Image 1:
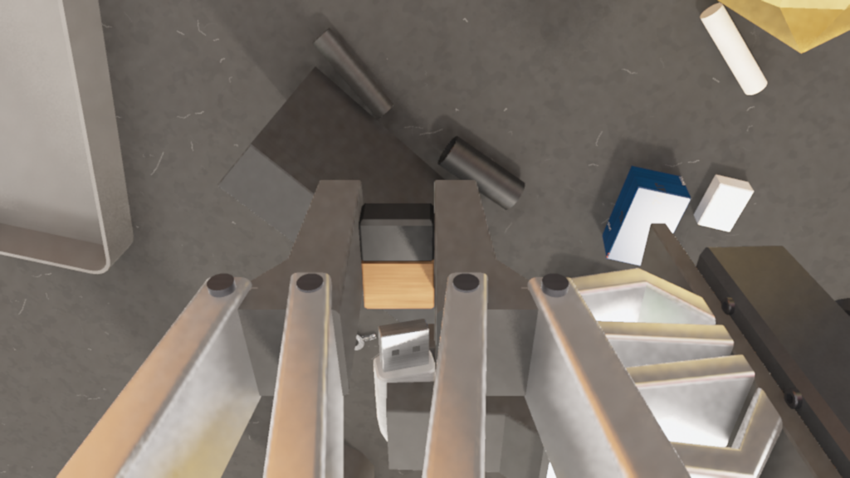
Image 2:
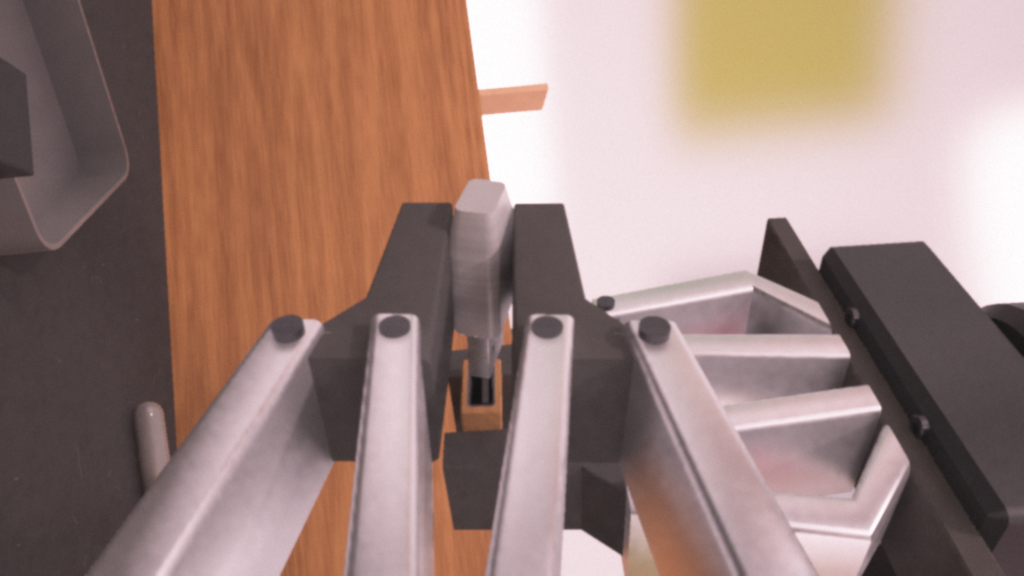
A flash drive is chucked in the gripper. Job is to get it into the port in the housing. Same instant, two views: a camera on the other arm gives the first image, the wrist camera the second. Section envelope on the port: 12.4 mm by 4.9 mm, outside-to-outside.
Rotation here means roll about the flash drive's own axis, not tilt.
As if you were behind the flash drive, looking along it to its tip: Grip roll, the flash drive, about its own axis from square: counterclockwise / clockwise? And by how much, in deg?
clockwise, 12 deg
